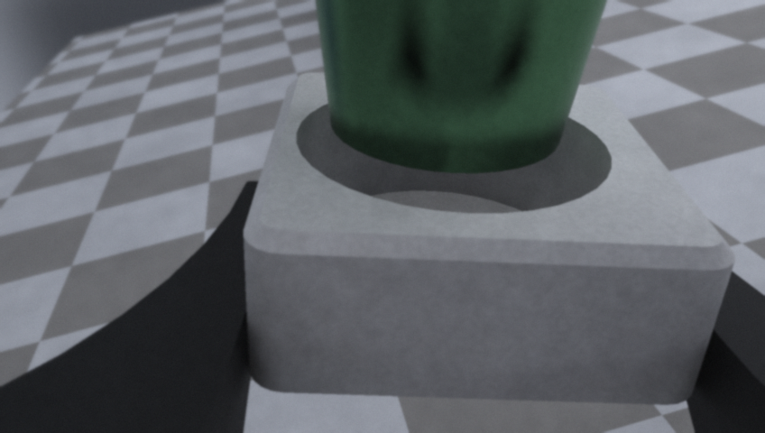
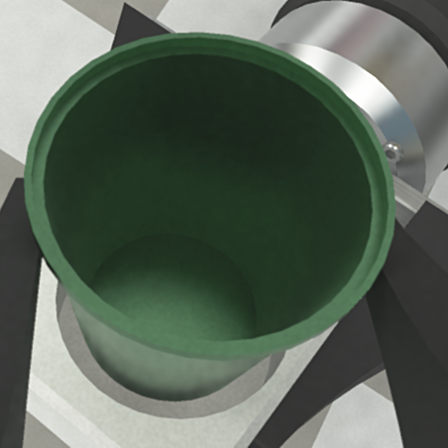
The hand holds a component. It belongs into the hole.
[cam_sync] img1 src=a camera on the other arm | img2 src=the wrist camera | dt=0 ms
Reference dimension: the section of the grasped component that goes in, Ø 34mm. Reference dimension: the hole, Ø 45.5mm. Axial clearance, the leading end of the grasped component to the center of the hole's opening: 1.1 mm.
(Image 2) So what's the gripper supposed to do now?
It's lined up and straight, so guide it straight in.
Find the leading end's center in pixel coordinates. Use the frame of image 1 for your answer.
(444, 124)
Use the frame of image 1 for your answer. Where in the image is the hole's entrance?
(452, 139)
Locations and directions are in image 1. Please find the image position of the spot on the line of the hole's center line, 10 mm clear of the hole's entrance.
(459, 73)
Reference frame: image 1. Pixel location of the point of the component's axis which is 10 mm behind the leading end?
(450, 58)
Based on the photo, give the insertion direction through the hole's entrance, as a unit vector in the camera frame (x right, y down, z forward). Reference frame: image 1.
[-0.05, 0.88, 0.48]
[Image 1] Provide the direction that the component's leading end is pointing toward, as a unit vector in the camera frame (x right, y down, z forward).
[-0.05, 0.88, 0.48]
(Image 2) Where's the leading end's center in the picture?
(170, 312)
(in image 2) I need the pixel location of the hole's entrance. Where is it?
(175, 299)
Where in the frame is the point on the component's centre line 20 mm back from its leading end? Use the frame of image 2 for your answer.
(183, 268)
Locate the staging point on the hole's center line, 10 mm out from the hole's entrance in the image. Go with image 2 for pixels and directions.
(181, 278)
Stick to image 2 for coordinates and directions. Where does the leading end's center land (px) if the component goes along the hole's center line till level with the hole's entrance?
(170, 314)
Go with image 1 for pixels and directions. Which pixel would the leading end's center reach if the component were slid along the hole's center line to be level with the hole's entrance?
(443, 131)
